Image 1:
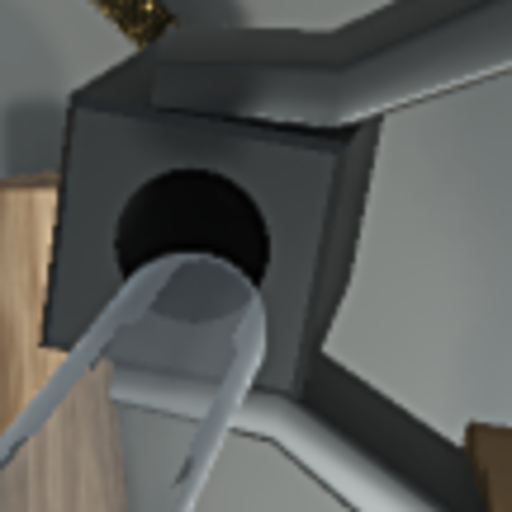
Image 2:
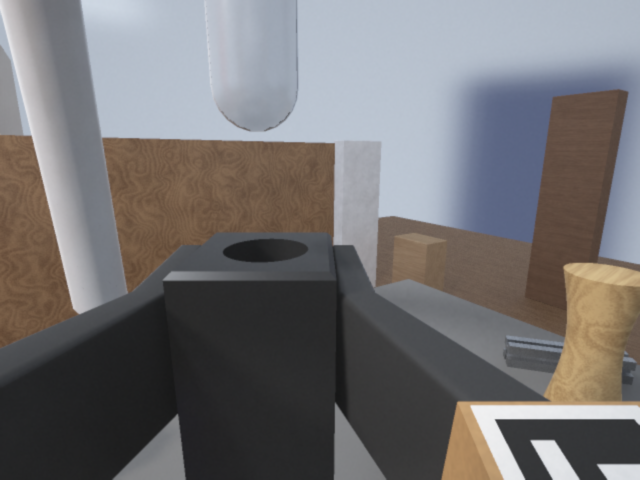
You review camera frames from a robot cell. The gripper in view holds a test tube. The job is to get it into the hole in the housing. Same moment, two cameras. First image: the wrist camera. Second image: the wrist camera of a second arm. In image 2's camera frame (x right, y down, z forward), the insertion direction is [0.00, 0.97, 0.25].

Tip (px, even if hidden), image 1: (200, 311)
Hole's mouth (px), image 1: (191, 246)
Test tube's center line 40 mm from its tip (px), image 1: (100, 470)
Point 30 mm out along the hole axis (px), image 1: (123, 331)
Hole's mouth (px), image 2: (266, 249)
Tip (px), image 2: (257, 131)
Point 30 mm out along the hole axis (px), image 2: (259, 71)
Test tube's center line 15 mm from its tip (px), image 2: (252, 23)
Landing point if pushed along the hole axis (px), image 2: (262, 257)
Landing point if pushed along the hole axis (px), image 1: (239, 255)
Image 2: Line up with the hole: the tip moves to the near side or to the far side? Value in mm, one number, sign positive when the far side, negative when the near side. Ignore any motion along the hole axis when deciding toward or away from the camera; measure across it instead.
+4.7
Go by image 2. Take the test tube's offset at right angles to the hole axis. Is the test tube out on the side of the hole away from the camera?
No
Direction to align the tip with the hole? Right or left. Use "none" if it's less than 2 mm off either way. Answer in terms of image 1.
Left
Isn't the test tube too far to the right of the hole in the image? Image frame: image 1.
Yes
